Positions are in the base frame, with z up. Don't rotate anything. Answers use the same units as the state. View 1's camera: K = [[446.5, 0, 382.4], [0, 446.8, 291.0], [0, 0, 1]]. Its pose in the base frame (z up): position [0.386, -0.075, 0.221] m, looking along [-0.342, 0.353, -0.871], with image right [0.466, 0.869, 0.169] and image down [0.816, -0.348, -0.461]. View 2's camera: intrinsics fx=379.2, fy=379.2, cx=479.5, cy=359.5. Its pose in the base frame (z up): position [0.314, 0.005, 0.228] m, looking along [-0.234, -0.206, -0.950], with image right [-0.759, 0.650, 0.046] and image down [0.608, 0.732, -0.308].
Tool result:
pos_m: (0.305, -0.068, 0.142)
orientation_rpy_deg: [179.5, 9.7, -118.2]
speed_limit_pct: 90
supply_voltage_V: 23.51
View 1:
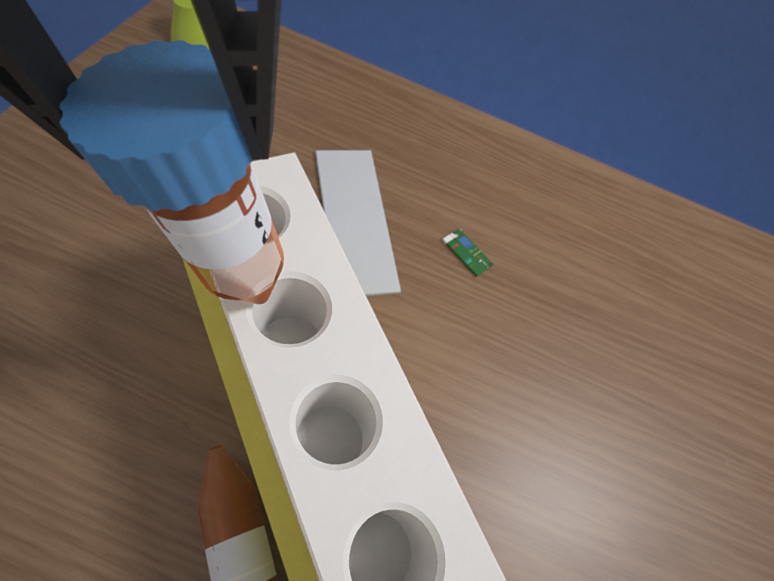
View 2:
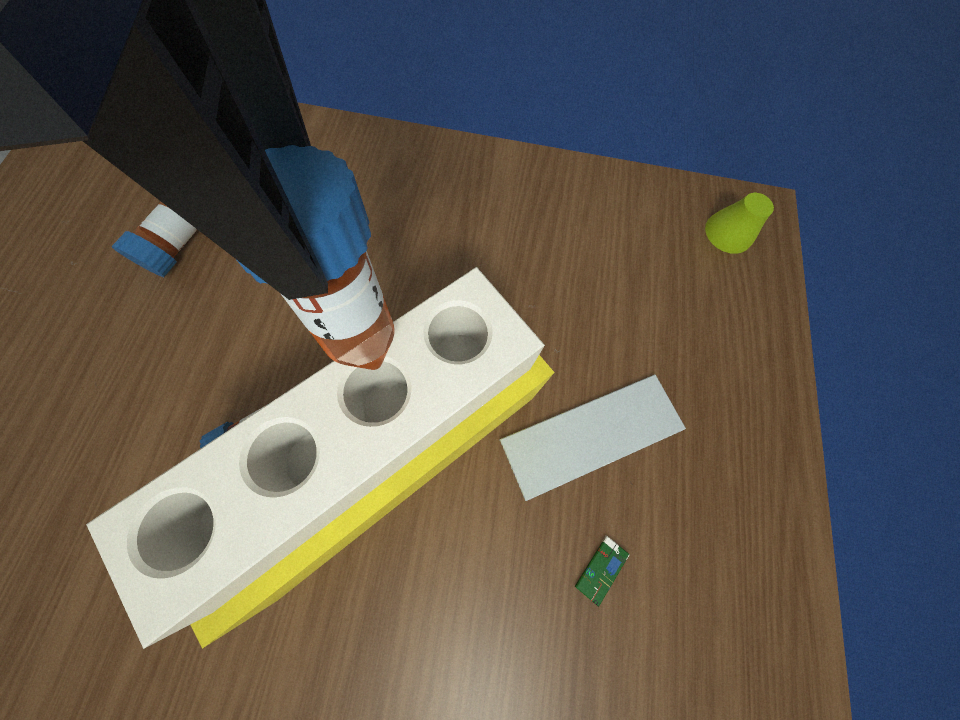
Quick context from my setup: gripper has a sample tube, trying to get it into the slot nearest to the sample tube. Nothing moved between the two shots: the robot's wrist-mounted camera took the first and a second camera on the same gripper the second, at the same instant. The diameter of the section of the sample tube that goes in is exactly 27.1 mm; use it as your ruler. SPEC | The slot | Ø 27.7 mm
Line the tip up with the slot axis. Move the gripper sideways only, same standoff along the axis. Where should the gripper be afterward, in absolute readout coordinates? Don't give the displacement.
(0.312, -0.059, 0.142)
